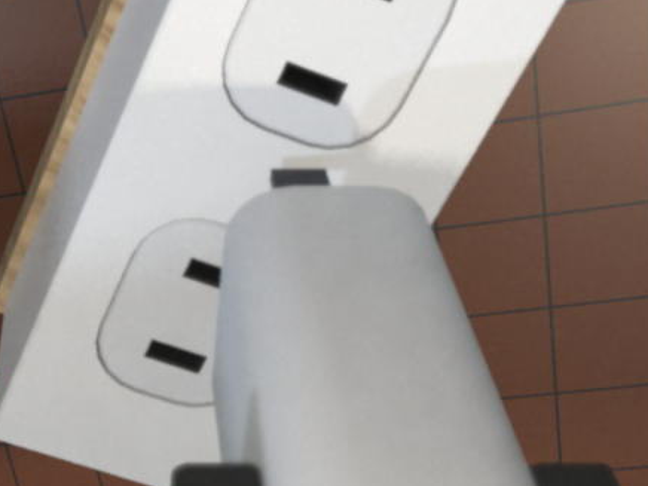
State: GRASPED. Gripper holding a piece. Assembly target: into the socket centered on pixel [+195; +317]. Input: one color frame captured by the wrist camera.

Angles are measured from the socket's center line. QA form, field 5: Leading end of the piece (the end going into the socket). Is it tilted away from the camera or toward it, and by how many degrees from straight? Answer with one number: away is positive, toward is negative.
-6°
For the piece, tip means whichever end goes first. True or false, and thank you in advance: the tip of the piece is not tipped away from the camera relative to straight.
True
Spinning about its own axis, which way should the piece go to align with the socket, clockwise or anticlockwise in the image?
It should go clockwise.
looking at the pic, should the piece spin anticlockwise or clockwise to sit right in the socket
clockwise
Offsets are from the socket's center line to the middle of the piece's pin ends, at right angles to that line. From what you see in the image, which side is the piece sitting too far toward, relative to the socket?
The right
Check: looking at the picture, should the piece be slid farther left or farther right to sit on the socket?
Farther left
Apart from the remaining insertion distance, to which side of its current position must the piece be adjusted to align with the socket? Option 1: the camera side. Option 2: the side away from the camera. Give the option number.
2
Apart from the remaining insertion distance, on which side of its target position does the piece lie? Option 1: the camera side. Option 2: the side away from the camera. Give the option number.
1
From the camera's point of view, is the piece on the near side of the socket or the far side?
The near side.
